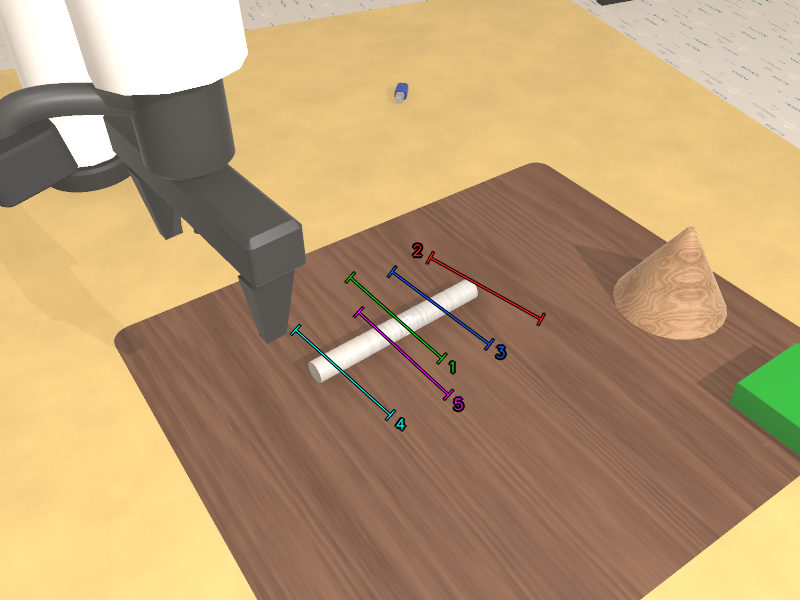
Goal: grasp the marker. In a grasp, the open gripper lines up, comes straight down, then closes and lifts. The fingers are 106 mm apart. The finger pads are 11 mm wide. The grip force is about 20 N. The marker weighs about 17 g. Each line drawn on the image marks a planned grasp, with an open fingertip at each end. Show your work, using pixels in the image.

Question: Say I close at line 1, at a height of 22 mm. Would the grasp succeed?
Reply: Open fingertips: (350, 277) and (441, 358)
Way in: clear.
Between the pads: nothing. They close 6 mm short of it.
Answer: No
